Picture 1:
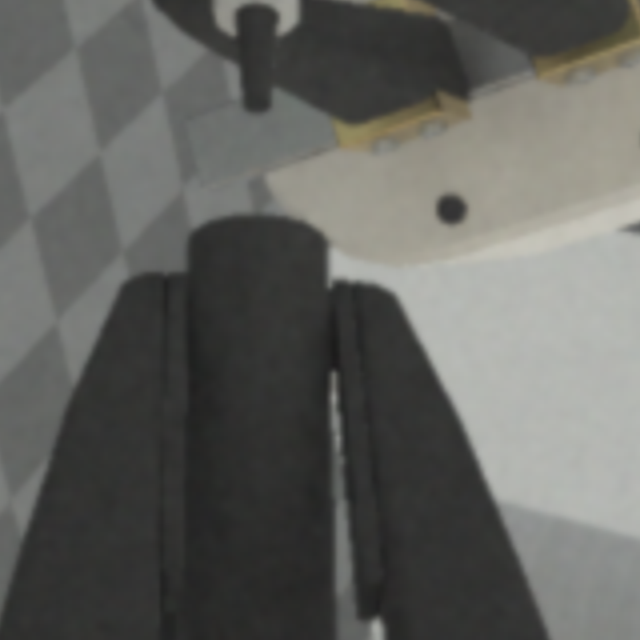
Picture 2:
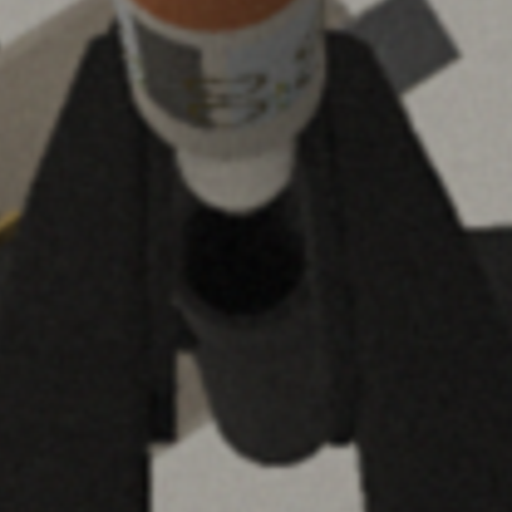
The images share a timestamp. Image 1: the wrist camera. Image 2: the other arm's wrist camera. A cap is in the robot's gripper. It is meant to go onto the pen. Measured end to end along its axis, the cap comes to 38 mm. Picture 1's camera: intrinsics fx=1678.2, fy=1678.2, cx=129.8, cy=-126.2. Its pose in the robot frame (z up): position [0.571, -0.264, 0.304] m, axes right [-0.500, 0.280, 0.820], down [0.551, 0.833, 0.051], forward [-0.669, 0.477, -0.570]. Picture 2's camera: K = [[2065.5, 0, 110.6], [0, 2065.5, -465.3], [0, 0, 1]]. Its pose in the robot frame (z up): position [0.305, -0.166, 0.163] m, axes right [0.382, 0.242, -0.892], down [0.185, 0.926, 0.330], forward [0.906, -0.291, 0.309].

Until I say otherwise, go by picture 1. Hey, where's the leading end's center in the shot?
(258,240)

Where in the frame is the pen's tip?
(257,106)

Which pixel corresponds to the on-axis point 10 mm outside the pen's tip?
(257,196)

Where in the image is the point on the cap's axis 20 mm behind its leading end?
(257,460)

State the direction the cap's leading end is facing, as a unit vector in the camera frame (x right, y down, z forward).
[0.05, -0.82, 0.56]

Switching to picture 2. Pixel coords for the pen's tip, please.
(240,198)

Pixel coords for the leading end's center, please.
(242,250)

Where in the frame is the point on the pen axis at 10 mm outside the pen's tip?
(244,238)

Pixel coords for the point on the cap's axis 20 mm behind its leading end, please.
(261,332)

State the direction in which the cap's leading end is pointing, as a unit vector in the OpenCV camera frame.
[-0.13, -0.64, -0.76]

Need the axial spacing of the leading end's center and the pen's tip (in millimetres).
15.0

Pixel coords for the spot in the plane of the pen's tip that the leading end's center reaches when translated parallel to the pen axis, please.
(236,192)

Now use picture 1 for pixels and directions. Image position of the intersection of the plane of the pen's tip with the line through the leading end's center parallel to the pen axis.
(257,103)

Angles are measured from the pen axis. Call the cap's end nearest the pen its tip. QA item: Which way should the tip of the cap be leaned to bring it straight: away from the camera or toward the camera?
The tip should be leaned 5° away from the camera.

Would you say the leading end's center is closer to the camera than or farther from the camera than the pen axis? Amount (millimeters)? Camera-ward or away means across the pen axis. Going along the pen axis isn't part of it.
0.6 mm closer

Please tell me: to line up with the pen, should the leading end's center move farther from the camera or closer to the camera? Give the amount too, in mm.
0.6 mm farther
